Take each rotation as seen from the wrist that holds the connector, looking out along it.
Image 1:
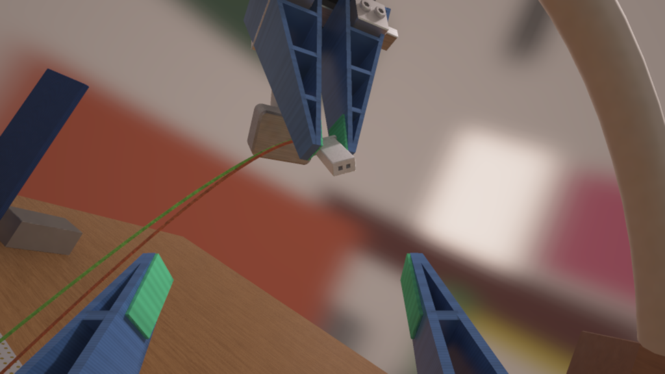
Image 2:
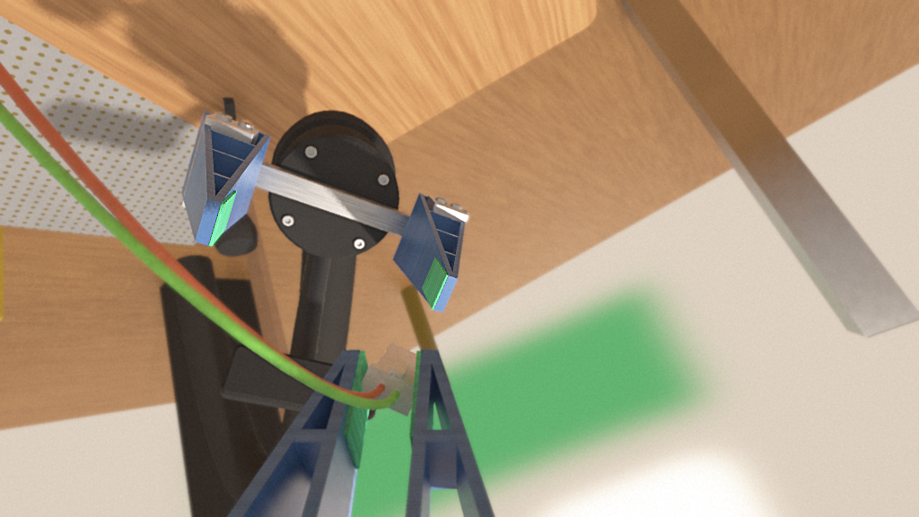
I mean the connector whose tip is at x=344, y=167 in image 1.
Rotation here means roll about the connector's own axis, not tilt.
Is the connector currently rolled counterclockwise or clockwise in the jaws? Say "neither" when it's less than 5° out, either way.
clockwise
